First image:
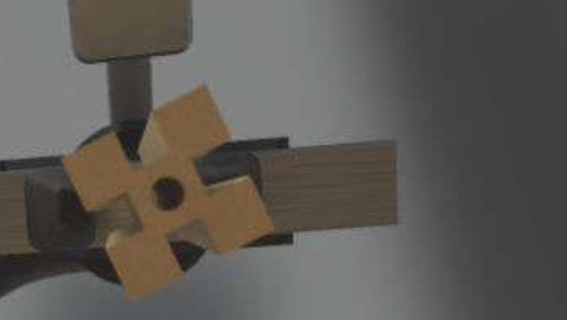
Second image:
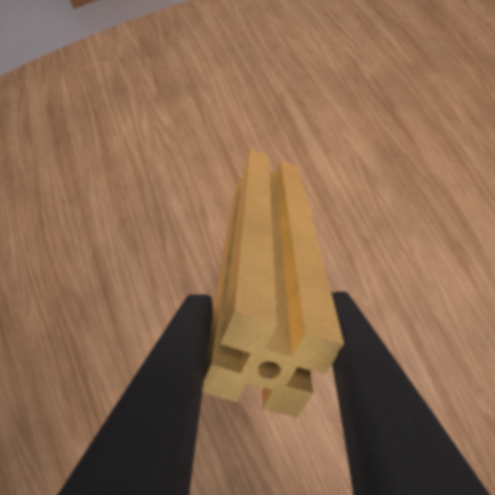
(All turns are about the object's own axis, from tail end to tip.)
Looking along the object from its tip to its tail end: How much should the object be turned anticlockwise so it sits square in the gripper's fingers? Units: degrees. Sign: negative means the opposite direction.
-22.5
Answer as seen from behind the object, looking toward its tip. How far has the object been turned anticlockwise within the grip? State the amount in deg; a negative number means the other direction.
-22.5
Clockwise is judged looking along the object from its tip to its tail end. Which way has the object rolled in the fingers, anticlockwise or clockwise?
Anticlockwise
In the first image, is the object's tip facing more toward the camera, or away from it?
Toward
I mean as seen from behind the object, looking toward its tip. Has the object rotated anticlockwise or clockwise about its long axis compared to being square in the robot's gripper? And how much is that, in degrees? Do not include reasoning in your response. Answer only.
22.5 degrees clockwise
